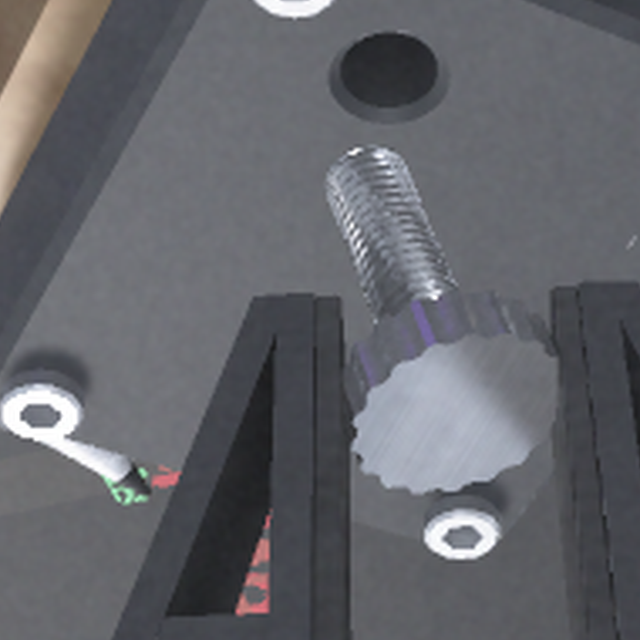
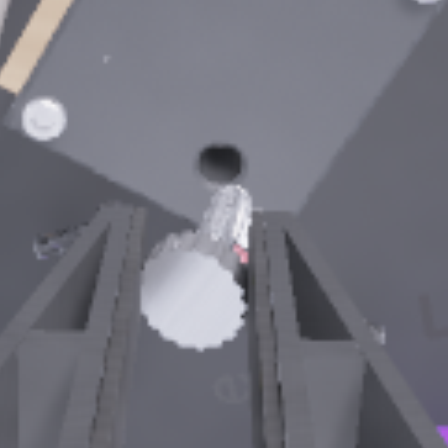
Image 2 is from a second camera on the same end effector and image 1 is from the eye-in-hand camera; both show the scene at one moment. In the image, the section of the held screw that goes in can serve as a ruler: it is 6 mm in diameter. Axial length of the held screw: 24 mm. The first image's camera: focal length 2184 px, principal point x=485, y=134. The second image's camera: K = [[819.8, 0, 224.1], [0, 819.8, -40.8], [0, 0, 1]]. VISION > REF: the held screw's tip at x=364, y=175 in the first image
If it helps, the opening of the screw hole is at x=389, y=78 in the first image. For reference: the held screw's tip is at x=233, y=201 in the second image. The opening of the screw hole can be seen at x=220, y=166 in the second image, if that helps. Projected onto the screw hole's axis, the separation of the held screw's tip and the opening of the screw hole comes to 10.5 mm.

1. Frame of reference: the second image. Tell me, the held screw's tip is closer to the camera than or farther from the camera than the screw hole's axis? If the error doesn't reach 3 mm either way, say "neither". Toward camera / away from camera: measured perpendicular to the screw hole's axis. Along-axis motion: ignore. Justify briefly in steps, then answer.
The second image: leading end at x=233, y=201, screw hole at x=220, y=166
The first image: leading end at x=364, y=175, screw hole at x=389, y=78
Let g be the gap along the axis, d the offset away from the second image's camera, and s the offset to the right in the second image
s ≈ 2.0 mm
In the second image it looks 5.1 mm out along the axis: 0.48 g + 0.88 d - 0.01 s = 5.1
In the first image it looks 6.8 mm out along the axis: 0.65 g - 0.76 d + 0.06 s = 6.8
Solving: g = 10.4 mm, d = 0.1 mm
Final answer: neither

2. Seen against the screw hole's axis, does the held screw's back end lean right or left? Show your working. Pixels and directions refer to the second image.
Leading end at x=233, y=201
20 mm back along its center line: x=197, y=282
If it were straight, that would be at x=236, y=285
The difference has a component of 38.8 px left
At about 7.75 px/mm, that's 38.8 / 7.75 = 5.0 mm
Its back end leans asin(5.0 / 20) = 14° that way, so its leading end points right
Final answer: Left
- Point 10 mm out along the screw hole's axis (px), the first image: x=392, y=169
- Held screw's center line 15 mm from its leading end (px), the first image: x=423, y=321
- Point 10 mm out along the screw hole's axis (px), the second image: x=220, y=199
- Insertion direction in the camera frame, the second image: [-0.01, -0.25, 0.97]
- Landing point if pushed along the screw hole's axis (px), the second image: x=232, y=167
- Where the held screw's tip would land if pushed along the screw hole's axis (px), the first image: x=362, y=79

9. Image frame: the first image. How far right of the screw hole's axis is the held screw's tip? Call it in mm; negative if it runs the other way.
-2.0

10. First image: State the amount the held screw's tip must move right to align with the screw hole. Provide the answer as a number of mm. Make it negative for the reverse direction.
2.0
